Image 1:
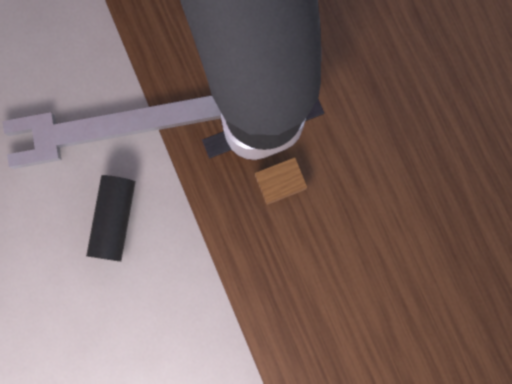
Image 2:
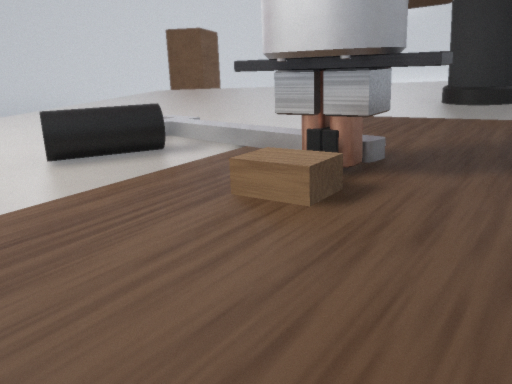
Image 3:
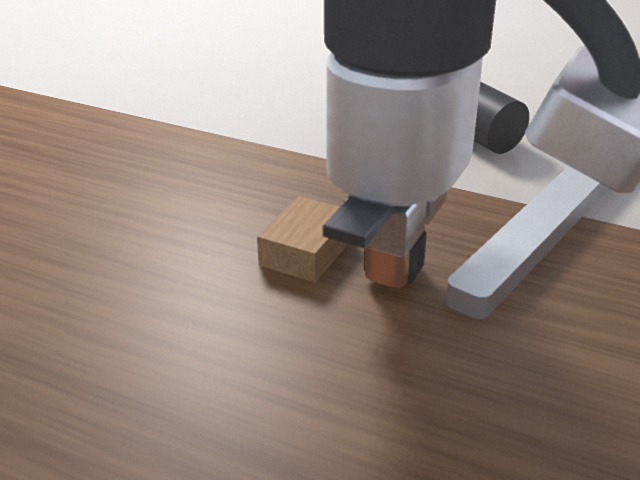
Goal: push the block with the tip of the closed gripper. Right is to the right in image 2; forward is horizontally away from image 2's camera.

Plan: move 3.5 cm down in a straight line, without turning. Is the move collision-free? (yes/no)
no
